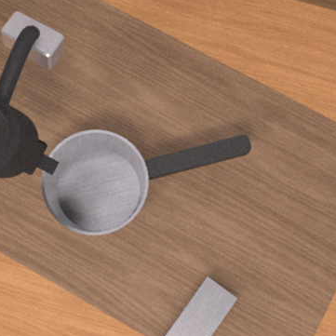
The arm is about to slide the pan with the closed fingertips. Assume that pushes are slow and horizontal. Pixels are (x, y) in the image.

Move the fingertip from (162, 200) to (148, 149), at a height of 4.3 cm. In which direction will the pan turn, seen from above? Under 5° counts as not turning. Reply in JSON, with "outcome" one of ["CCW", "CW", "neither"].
{"outcome": "CCW"}
